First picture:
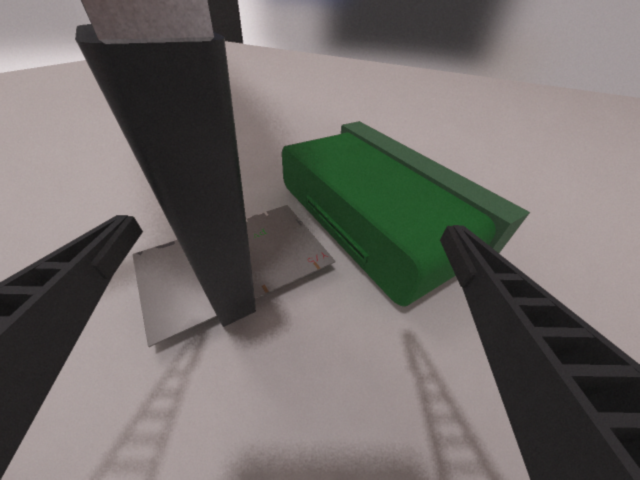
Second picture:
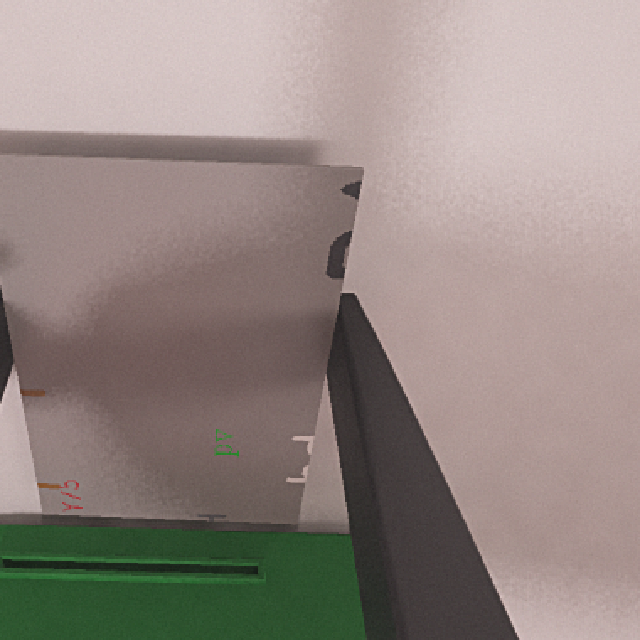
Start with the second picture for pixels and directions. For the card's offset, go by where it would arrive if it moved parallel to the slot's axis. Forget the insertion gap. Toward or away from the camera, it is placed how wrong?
Too far away from the camera
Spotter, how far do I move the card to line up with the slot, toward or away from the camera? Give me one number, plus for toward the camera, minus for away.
+4.6 mm
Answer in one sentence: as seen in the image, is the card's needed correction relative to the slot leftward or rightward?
Its needed correction is leftward.
